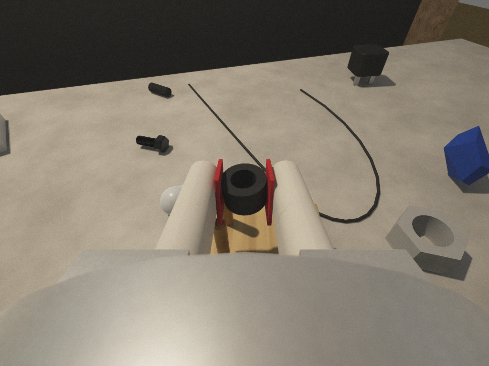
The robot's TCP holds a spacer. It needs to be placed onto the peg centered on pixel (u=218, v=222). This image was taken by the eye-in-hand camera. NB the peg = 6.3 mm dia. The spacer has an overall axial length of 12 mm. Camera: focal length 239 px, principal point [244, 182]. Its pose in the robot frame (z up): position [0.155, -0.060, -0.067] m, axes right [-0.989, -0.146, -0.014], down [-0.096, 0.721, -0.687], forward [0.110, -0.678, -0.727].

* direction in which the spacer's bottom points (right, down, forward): [0.07, 0.69, 0.72]
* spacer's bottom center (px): [245, 198]
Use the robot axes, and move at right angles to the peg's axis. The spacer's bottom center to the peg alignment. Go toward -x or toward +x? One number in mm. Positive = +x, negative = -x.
10.2
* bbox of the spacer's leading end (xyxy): [224, 183, 266, 215]
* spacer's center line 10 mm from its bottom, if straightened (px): [245, 182]
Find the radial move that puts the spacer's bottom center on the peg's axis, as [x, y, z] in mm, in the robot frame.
[10.2, 9.5, 0.0]
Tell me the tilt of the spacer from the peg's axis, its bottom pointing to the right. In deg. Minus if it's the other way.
3
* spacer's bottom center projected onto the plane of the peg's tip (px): [245, 207]
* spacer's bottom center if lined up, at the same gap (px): [217, 213]
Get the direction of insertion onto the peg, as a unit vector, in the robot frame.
[0.00, 0.00, -1.00]
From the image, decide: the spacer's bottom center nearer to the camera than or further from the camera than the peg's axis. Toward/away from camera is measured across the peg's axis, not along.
further
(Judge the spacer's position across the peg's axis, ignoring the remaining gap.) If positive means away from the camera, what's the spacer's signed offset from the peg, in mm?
+6.7 mm
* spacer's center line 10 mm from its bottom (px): [243, 182]
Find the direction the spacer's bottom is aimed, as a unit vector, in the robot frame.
[-0.06, 0.00, -1.00]
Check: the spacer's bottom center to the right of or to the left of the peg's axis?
right
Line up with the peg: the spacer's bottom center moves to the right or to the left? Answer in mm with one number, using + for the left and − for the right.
12.3
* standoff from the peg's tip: 6.1 mm
